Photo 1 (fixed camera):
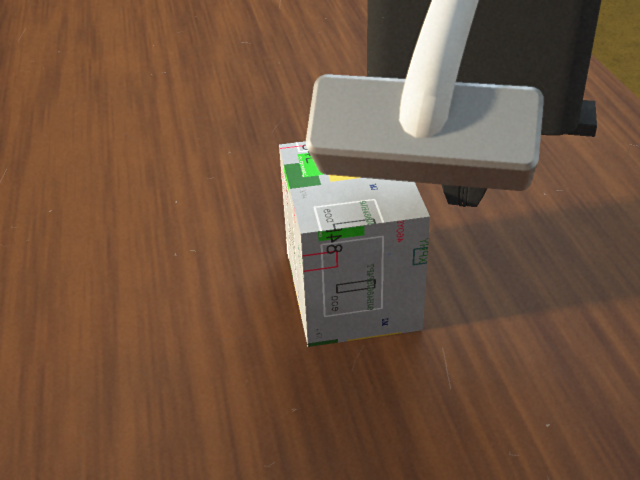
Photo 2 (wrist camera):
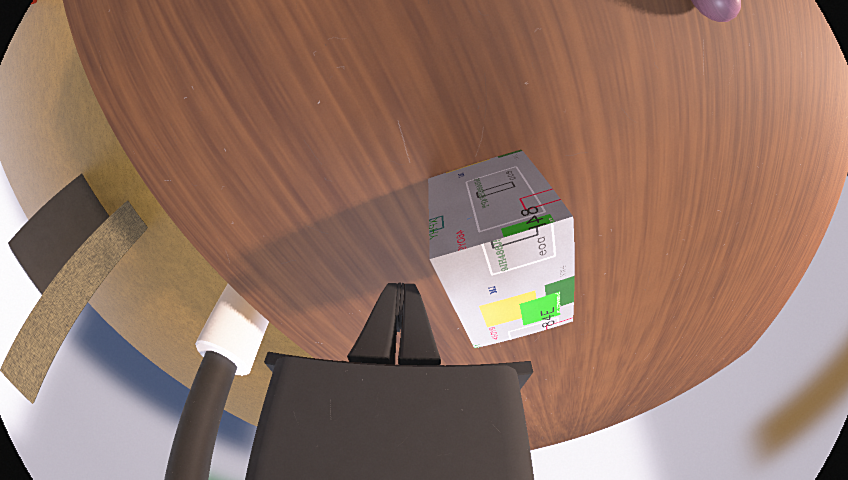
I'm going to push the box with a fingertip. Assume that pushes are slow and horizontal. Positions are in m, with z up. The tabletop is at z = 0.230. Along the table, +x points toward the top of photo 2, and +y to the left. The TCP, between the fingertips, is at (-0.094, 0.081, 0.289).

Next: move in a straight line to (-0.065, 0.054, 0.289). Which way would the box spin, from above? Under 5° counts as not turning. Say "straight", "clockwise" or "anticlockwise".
clockwise

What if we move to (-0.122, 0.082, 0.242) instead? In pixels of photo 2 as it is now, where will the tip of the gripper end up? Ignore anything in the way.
(406, 268)

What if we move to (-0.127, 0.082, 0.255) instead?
(405, 287)

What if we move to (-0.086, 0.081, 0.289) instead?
(401, 281)

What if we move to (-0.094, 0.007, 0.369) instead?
(584, 435)
